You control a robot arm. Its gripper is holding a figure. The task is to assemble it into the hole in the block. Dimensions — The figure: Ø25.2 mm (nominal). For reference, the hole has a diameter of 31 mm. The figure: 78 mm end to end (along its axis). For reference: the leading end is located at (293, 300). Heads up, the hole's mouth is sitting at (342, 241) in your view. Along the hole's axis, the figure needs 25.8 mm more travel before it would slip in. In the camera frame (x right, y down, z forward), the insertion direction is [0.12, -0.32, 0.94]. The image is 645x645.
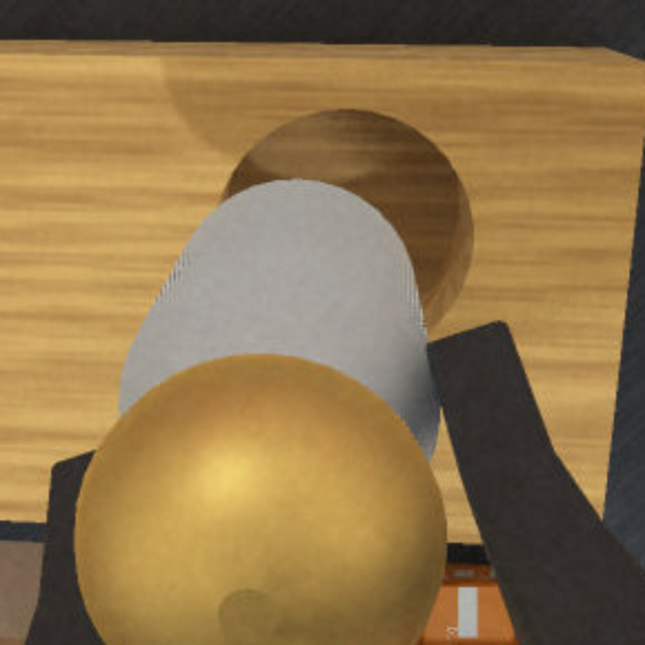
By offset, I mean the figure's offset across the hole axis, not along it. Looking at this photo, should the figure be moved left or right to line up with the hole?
It should be moved right.
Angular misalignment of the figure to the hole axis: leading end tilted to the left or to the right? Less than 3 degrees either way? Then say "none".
none
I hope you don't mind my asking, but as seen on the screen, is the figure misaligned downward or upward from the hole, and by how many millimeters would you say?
Downward, 1.7 mm
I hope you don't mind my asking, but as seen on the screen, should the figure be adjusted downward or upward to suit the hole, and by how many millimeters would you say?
Upward, 1.7 mm
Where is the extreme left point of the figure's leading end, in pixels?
(178, 297)
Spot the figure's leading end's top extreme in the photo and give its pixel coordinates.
(297, 183)
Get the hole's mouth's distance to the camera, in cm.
17.9 cm
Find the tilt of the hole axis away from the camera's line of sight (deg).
10 degrees
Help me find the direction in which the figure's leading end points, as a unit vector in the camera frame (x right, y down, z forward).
[0.12, -0.32, 0.94]
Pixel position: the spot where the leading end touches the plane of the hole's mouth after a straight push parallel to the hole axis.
(300, 253)
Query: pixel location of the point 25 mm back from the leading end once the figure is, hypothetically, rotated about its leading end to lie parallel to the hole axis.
(284, 362)
